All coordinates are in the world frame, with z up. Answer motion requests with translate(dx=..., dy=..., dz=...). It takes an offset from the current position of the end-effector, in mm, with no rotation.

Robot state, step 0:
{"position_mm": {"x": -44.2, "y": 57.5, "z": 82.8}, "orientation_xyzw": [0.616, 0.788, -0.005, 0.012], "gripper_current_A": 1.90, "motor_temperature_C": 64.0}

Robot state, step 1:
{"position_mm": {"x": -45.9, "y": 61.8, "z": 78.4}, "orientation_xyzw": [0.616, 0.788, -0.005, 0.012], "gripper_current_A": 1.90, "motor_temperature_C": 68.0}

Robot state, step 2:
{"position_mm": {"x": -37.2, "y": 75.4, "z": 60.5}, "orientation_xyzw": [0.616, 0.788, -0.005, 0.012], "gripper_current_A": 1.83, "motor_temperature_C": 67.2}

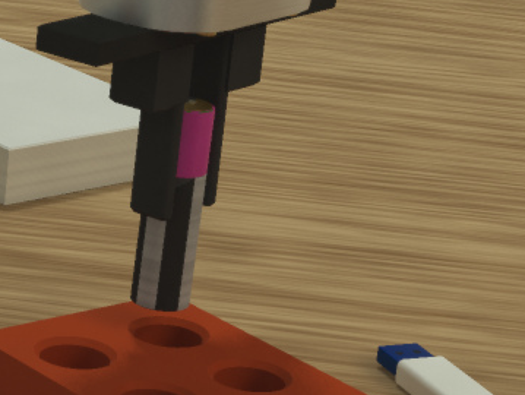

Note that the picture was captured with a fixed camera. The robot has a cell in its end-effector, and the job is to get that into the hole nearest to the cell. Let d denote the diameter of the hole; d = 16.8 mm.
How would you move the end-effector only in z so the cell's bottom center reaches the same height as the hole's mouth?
translate(dx=0.0, dy=0.0, dz=-6.4)

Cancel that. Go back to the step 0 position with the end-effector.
translate(dx=-7.0, dy=-17.9, dz=22.3)

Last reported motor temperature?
67.2 C

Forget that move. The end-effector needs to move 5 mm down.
translate(dx=0.0, dy=0.0, dz=-5.0)
